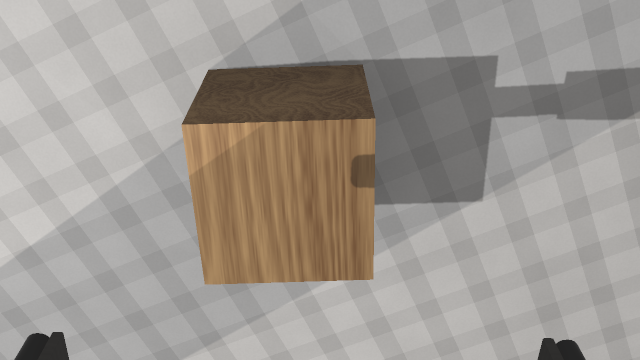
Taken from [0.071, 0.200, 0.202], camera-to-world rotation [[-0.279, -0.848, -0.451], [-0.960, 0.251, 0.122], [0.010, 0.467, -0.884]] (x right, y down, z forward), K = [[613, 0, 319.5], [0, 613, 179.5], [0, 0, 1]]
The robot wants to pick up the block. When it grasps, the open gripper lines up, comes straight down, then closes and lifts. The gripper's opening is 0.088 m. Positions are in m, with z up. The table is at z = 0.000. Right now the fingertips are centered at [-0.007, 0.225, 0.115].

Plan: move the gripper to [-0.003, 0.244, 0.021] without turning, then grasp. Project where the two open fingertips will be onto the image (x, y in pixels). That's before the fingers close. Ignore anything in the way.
[111, 144] and [383, 149]

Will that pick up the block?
Yes

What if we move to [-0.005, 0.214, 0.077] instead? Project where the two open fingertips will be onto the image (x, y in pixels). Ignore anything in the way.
[162, 217] and [531, 223]

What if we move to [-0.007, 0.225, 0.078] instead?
[122, 240] and [488, 246]

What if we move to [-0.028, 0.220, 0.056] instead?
[189, 251] and [496, 255]

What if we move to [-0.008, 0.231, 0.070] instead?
[111, 228] and [456, 234]
